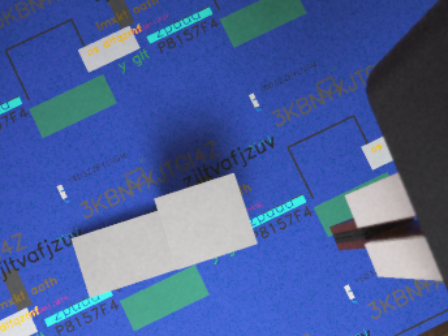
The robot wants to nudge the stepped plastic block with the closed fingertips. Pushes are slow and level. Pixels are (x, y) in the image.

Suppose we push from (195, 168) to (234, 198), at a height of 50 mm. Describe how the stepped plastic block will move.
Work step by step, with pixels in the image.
In the image, it goes mostly right.
The center of mass is at (189, 230).
The push's line passes above the center of mass.
Pushing right, above the center of mass, turns it clockwise.
Answer: It slides, and turns clockwise by about 20° (seen from above).
